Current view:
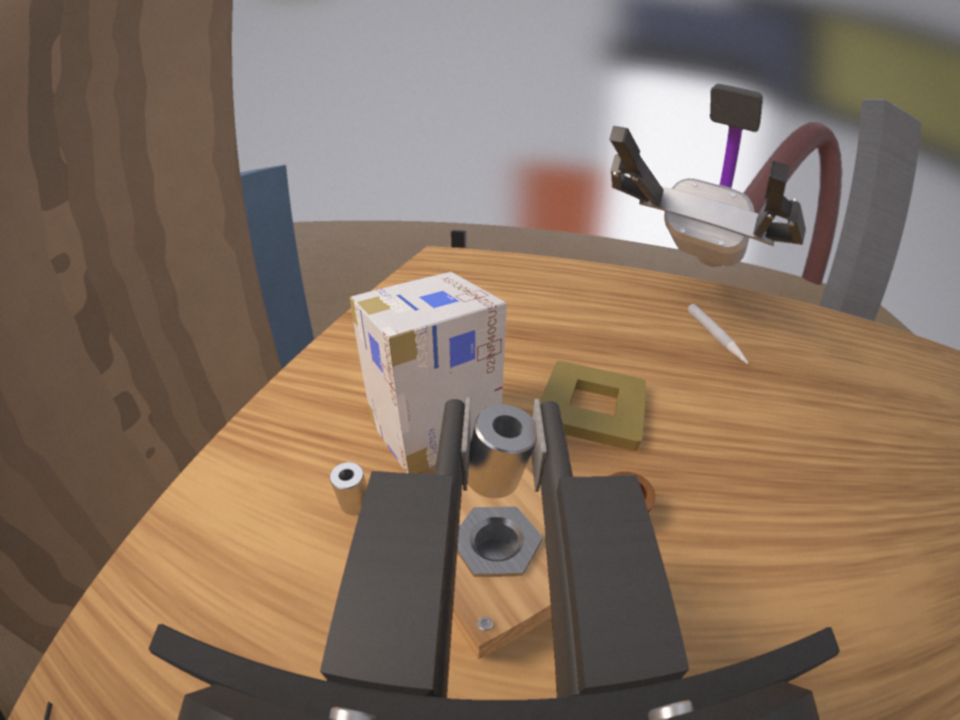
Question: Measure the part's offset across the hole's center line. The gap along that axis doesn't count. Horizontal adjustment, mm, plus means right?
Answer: 2.8 mm

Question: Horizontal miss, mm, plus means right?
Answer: -2.8 mm

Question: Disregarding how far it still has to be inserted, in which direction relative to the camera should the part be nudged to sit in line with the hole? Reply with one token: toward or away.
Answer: away

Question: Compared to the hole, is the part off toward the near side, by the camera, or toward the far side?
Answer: Toward the near side, 5.7 mm.

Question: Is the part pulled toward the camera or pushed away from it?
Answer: pulled

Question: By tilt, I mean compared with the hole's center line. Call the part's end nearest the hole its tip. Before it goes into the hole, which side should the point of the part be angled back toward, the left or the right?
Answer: It should be angled back toward the right.

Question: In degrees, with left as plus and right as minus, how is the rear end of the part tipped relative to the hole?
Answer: -9°

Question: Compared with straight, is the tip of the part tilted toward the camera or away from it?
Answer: The tip is tilted 5° away from the camera.

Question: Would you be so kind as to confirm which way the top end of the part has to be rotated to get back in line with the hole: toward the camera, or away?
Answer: Away
